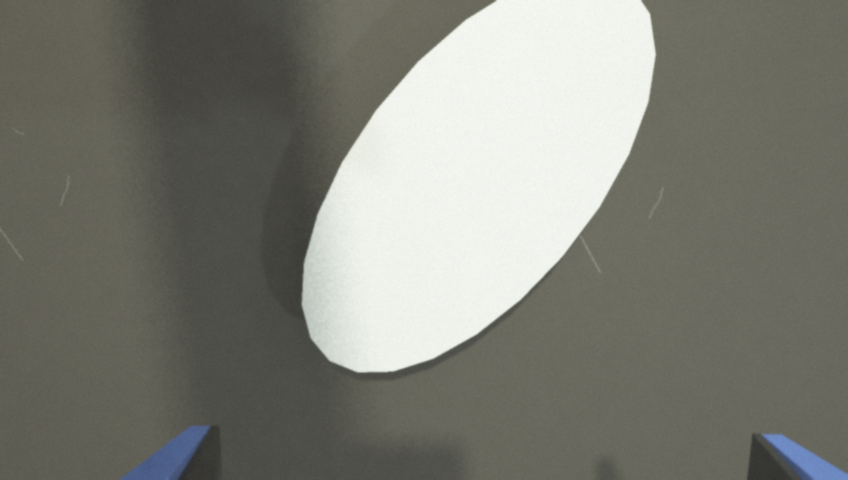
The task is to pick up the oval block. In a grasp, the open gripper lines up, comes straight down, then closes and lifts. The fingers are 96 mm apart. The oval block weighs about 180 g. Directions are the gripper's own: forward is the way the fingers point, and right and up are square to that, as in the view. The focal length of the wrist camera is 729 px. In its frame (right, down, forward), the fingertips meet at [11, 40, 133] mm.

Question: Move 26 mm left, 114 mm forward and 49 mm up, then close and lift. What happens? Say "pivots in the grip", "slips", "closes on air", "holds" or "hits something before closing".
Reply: hits something before closing

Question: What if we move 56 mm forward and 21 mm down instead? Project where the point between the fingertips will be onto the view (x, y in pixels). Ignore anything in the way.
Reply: [467, 420]

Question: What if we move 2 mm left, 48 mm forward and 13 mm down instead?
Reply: [461, 406]

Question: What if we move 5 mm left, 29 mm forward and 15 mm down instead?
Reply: [452, 451]

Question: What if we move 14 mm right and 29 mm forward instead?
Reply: [540, 391]

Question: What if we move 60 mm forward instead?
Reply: [468, 342]
